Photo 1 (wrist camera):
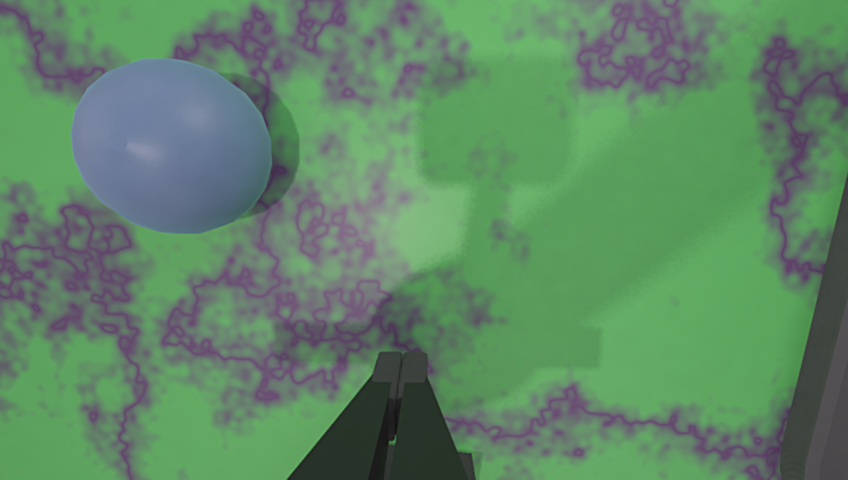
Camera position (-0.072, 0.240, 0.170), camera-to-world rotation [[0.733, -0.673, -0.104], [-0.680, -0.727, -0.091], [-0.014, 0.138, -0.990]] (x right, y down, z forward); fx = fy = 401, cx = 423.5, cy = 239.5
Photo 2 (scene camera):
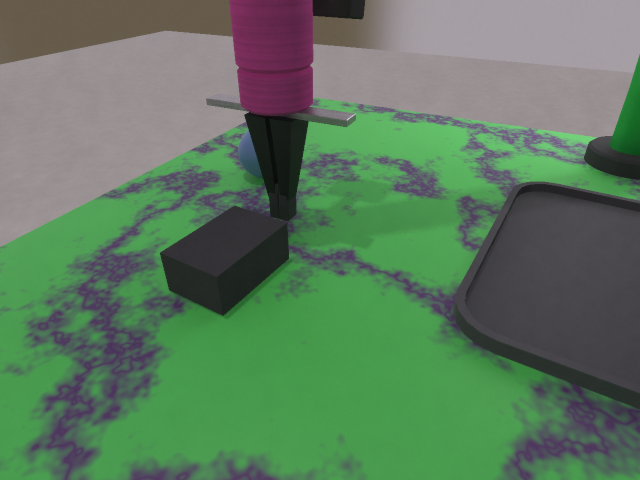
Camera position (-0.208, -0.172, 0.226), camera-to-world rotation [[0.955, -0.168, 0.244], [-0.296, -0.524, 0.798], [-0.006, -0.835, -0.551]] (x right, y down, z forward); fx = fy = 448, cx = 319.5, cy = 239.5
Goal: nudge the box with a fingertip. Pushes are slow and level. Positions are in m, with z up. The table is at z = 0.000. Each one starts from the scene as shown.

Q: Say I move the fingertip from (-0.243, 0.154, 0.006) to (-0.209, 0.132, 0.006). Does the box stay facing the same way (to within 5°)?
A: No.

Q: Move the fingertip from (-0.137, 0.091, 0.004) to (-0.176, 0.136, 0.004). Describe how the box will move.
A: It slides, and turns counterclockwise by about 20° (seen from above).

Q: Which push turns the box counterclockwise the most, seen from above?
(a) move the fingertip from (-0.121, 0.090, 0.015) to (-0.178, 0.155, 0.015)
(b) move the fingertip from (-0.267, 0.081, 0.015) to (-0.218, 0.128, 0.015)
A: (a)

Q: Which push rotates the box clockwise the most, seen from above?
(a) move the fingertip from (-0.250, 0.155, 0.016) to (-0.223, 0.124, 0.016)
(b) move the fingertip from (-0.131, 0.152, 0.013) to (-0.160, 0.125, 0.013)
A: (b)

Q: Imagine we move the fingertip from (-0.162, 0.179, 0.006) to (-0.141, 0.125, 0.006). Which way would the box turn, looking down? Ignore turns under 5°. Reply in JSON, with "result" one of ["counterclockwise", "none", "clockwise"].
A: {"result": "clockwise"}

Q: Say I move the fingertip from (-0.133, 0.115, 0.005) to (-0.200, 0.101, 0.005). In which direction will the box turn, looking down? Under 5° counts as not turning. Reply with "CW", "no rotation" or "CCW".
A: CW

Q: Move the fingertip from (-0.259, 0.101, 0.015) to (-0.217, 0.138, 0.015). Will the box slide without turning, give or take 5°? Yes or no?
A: No
